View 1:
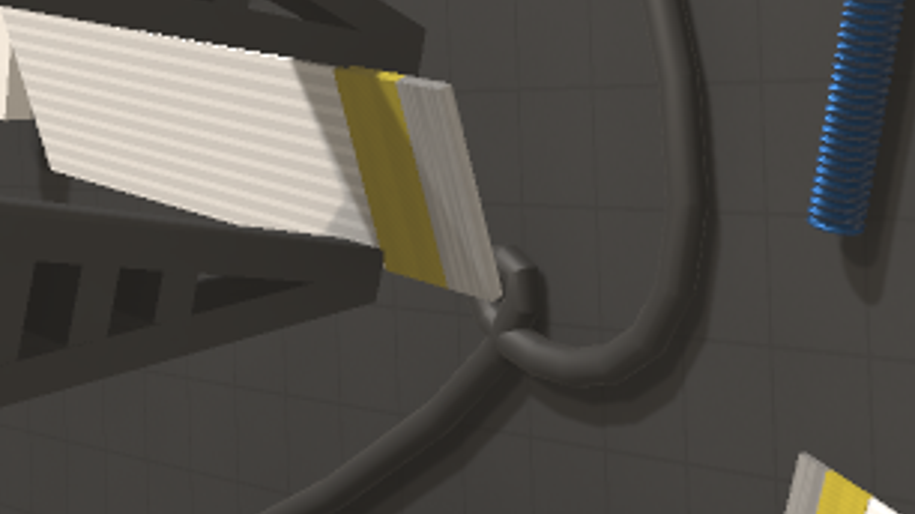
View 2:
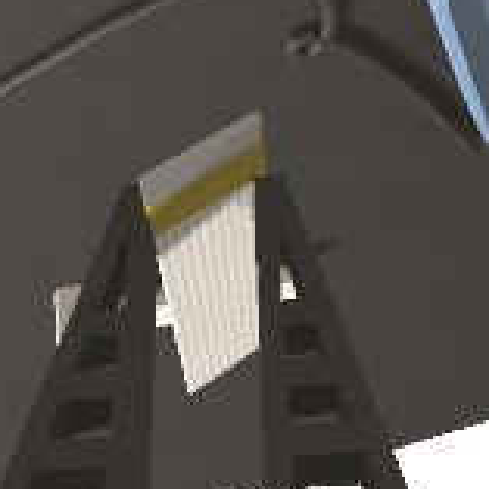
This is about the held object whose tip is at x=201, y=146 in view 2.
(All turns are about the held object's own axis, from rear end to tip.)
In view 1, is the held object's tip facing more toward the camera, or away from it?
toward

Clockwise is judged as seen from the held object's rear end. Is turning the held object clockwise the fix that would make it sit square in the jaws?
no

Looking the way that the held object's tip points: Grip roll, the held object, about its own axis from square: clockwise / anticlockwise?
clockwise
